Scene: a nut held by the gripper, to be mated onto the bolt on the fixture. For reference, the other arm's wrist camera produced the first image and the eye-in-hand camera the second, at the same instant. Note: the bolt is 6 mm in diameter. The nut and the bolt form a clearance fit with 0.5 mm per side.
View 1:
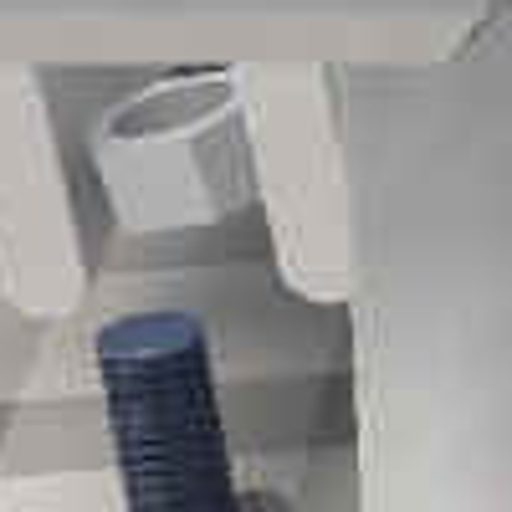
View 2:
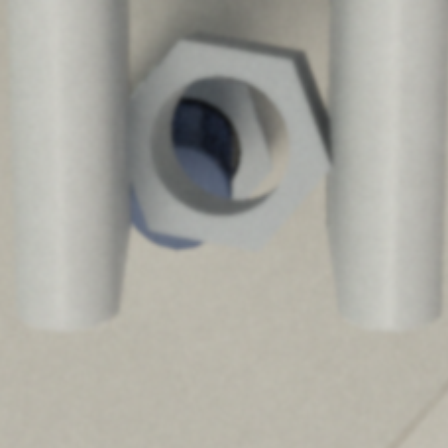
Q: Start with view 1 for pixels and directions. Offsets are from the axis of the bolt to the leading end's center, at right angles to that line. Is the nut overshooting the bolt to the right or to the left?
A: right
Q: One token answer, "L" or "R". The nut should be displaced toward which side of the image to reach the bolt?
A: L
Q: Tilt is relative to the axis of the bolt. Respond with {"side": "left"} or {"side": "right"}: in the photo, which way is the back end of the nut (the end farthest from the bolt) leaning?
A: {"side": "left"}
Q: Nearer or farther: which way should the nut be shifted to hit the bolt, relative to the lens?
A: Nearer
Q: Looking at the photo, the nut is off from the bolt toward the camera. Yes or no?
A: No
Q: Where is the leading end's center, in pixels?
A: (203, 194)
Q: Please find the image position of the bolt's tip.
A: (147, 331)
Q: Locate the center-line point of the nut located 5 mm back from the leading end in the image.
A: (172, 111)
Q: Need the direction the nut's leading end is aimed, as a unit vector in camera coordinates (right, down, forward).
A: [0.23, 0.86, 0.45]
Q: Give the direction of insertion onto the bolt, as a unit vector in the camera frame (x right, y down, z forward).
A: [0.06, 0.89, 0.46]
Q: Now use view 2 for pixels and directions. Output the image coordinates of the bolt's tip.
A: (177, 197)
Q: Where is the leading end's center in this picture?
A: (237, 132)
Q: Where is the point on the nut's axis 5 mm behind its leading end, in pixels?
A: (220, 146)
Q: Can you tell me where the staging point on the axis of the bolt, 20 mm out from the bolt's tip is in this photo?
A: (164, 270)
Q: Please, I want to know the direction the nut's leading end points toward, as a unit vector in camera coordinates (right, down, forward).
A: [0.17, -0.11, 0.98]
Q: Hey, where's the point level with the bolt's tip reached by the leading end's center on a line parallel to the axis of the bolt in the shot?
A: (237, 117)
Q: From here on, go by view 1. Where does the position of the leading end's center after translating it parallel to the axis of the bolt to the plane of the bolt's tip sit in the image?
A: (223, 295)
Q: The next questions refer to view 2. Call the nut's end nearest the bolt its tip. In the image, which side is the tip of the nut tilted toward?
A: Right
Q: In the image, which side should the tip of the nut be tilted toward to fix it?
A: Left
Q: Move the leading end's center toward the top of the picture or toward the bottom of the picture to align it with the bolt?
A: Down
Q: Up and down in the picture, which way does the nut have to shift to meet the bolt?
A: Down
